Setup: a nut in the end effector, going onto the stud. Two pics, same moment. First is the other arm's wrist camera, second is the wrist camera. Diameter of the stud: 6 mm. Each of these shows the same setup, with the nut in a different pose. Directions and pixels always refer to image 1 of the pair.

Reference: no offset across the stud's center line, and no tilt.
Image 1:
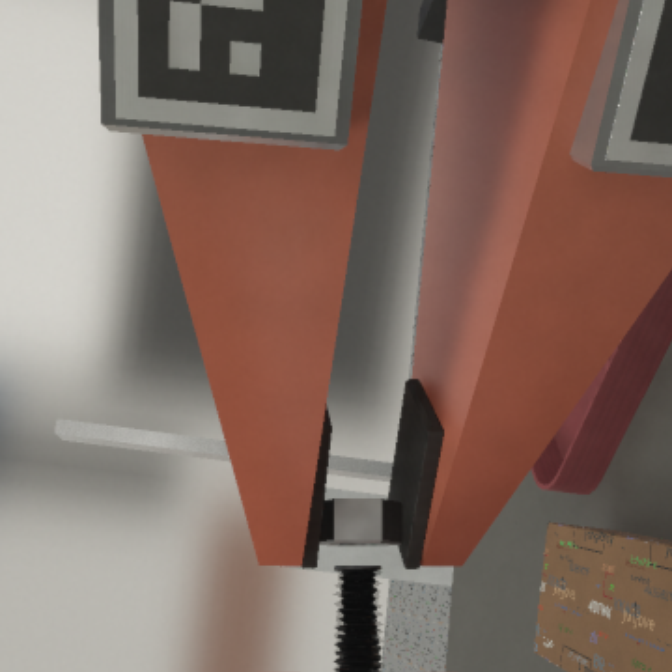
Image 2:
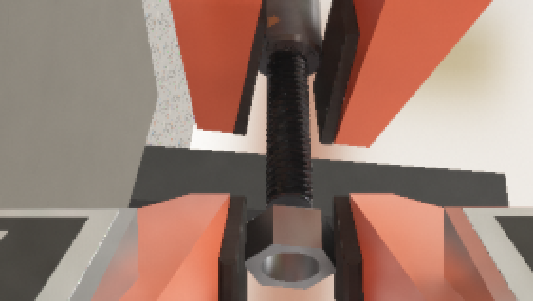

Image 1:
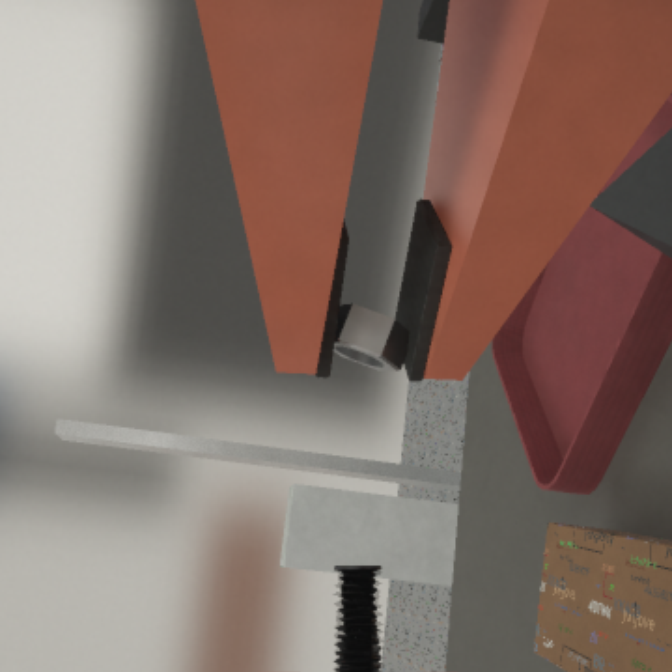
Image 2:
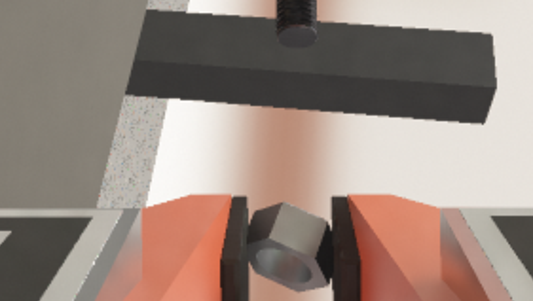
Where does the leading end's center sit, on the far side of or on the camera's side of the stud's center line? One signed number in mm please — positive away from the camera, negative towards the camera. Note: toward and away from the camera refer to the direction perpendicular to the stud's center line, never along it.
+1
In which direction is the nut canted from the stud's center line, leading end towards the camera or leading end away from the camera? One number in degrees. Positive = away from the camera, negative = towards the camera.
+4
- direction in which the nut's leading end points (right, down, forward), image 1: [-0.36, 0.93, -0.11]
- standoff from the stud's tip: 26 mm
